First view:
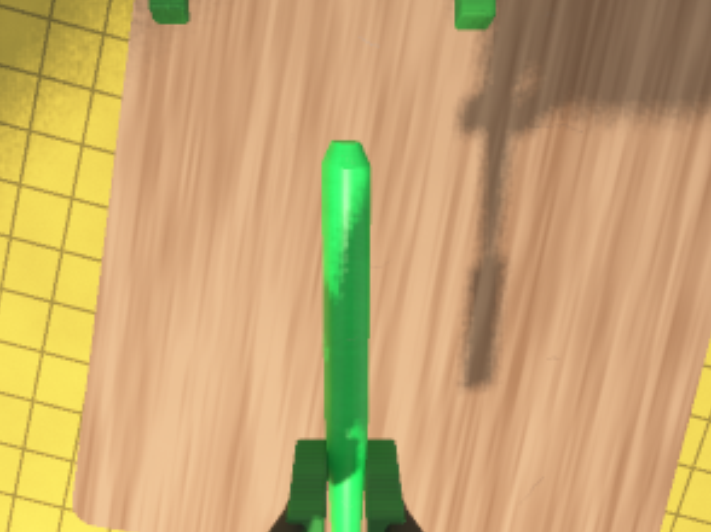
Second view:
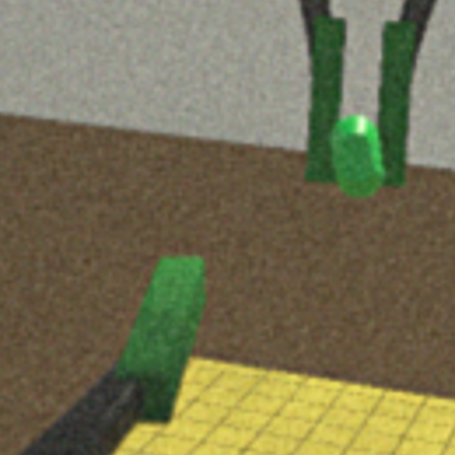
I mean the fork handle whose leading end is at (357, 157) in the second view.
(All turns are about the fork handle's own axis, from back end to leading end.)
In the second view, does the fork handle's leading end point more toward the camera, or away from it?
Toward

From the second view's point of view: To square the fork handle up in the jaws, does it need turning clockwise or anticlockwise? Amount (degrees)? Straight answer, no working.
Clockwise, 11°

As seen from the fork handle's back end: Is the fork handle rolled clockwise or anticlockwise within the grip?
Clockwise
